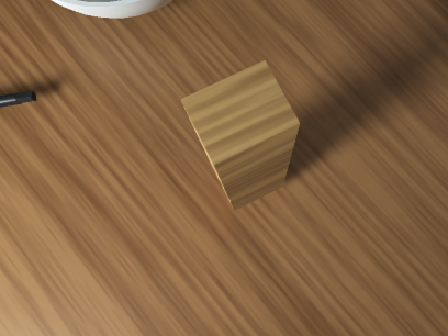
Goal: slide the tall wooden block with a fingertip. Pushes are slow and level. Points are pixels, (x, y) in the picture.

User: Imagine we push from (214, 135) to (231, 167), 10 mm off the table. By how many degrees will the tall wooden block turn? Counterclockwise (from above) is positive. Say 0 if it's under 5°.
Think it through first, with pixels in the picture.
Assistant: In the picture, it goes mostly down.
The center of mass is at (245, 154). Projected to the push's height, it's at (248, 175).
The push's line passes left of the center of mass.
Pushing down, left of the center of mass, turns it counterclockwise.
Answer: 18
